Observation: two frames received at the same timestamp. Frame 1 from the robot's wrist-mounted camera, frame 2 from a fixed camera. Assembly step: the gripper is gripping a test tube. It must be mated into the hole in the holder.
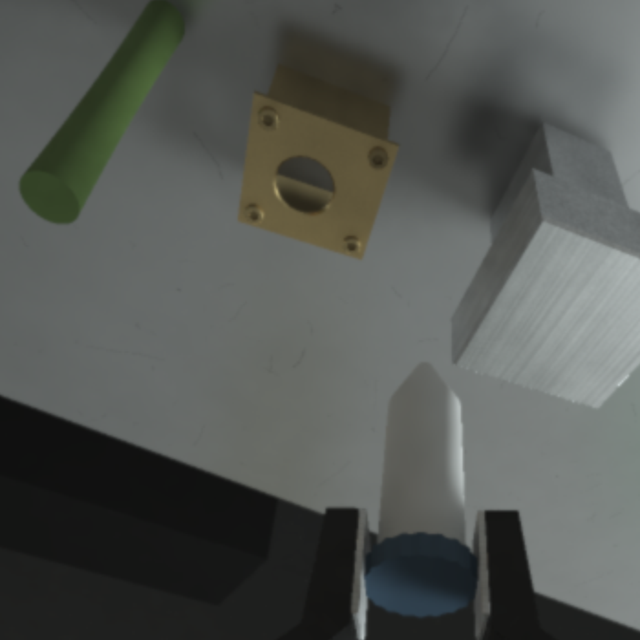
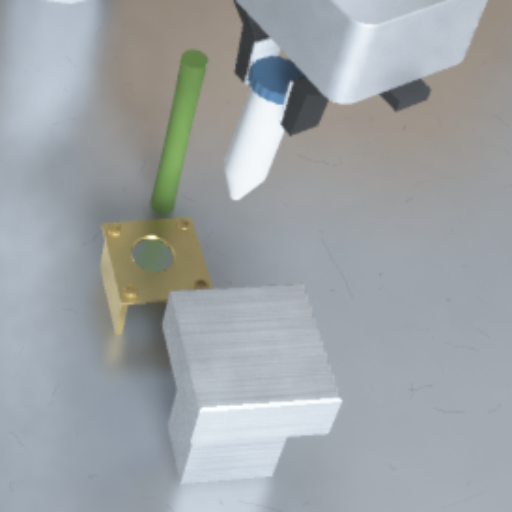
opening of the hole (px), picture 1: [304, 187]
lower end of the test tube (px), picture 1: [424, 368]
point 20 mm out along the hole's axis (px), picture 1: [297, 219]
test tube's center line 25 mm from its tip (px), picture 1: [423, 434]
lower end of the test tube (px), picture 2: [234, 196]
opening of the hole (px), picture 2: [152, 253]
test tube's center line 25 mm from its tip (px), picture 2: [250, 153]
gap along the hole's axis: 87.6 mm
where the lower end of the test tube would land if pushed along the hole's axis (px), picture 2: [200, 321]
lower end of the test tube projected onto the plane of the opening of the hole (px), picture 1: [427, 190]

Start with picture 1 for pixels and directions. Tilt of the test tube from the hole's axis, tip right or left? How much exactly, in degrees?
1 degree right

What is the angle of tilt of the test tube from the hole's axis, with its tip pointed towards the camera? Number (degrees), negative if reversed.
-5

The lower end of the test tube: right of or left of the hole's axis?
right

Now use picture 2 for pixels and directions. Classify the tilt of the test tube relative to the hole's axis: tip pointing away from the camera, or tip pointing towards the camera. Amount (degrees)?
4 degrees towards
